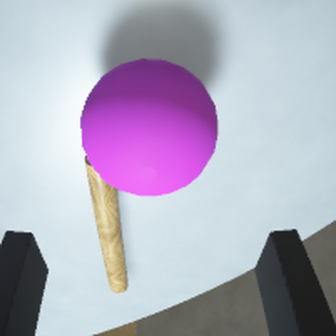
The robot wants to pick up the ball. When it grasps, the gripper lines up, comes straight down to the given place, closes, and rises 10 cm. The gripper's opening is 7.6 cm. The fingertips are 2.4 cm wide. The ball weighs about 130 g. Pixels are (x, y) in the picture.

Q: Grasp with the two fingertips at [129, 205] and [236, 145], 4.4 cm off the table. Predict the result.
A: It slips out as the fingers close.
